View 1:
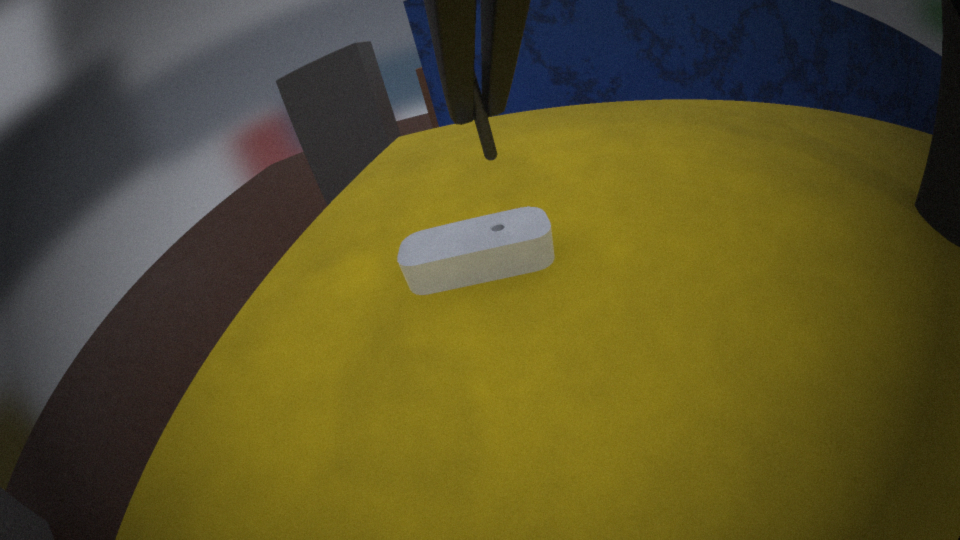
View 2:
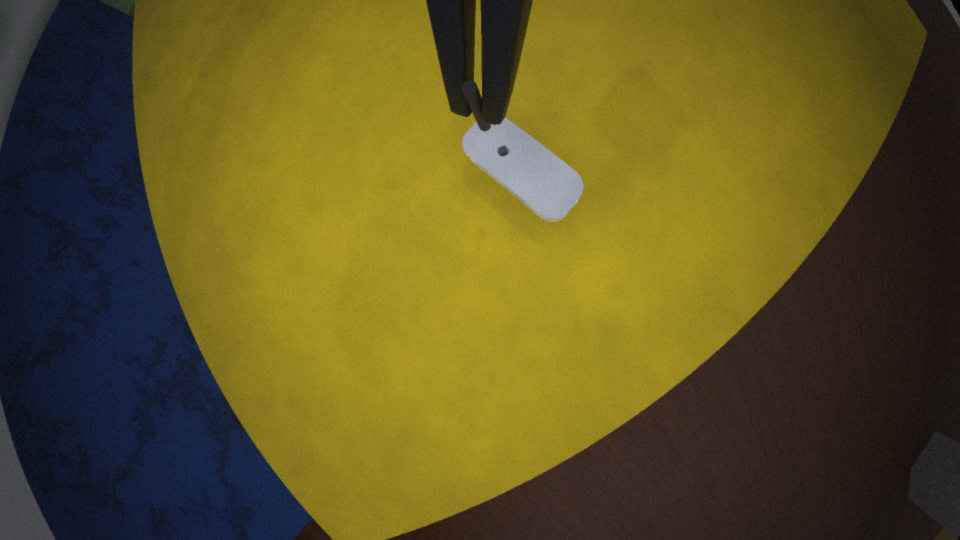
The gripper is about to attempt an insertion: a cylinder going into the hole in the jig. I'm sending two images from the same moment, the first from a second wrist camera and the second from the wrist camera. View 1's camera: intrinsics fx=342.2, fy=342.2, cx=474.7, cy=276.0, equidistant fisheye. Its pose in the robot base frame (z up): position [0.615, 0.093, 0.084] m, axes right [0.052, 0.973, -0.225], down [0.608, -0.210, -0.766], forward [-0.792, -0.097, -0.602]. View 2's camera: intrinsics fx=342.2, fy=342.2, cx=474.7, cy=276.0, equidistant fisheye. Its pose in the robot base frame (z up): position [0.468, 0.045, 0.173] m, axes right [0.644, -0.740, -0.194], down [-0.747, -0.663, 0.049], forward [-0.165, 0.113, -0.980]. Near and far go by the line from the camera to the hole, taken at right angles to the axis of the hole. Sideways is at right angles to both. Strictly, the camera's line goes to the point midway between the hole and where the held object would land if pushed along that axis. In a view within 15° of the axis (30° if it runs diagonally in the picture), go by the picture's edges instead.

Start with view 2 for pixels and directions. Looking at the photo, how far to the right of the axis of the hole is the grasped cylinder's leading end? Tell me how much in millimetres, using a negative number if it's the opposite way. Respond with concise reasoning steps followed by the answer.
Tip at [485, 127], hole at [502, 150]
Gap along the axis ≈ 27.8 mm
Pushed straight in, it lands at [495, 148]
Its miss has a component of 6.2 px to the left
Scale that way ≈ 2.08 px/mm
Offset = 6.2 / 2.08 = 3.0 mm
Final answer: -3.0

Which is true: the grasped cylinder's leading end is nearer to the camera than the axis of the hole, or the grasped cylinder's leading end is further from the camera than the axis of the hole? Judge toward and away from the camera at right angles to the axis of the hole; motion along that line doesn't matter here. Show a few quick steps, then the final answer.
View 2: tip at [485, 127], hole at [502, 150]
View 1: tip at [492, 159], hole at [497, 227]
Let g be the gap along the axis, d the offset away from view 2's camera, and s the offset to the right in view 2
s ≈ -3.0 mm
In view 2 it looks 11.5 mm out along the axis: 0.33 g + 0.94 d + 0.03 s = 11.5
In view 1 it looks 24.8 mm out along the axis: 0.87 g - 0.24 d - 0.44 s = 24.8
Solving: g = 27.7 mm, d = 2.6 mm
Final answer: further

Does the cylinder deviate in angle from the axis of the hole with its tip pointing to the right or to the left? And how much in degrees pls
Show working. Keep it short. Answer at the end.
Tip at [485, 127]
30 mm back along its center line: [472, 96]
If it were straight, that would be at [470, 94]
The difference has a component of 1.9 px to the right
At about 3.1 px/mm, that's 1.9 / 3.1 = 0.6 mm
Its tail end leans asin(0.6 / 30) = 1° that way, so its tip points to the left
Final answer: left, 1°

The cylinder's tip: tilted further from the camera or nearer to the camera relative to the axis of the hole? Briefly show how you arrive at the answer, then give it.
If it were straight, the cylinder would be seen about 24° from end-on
It's seen about 22° from end-on
Its tail end leans 24 - 22 = 2° nearer to the camera, so its tip points further from the camera
Final answer: further
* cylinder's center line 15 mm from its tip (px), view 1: [481, 122]
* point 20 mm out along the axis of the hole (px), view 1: [487, 182]
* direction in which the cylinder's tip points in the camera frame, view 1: [0.26, 0.76, 0.60]
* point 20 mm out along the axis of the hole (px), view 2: [497, 136]
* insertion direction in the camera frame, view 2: [0.19, -0.05, 0.98]
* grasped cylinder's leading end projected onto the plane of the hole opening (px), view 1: [506, 223]
